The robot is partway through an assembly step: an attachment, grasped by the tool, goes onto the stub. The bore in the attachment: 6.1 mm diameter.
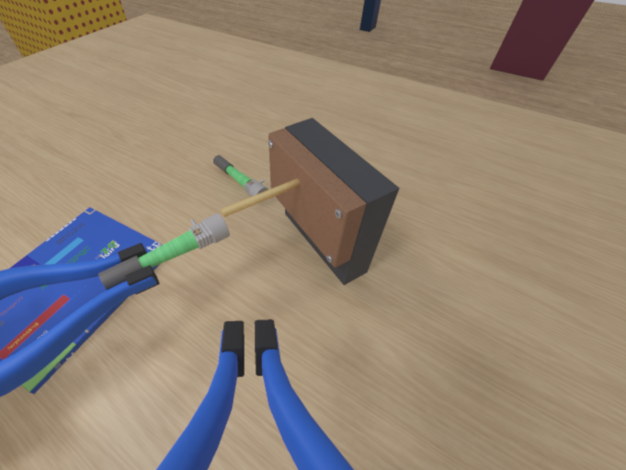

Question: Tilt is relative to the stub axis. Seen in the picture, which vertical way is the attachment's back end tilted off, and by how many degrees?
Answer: Down, 2.8°
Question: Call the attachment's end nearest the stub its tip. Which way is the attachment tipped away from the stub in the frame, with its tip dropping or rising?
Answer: rising
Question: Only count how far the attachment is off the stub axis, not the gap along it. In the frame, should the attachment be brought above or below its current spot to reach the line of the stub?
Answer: Above
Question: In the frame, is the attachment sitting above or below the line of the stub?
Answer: Below
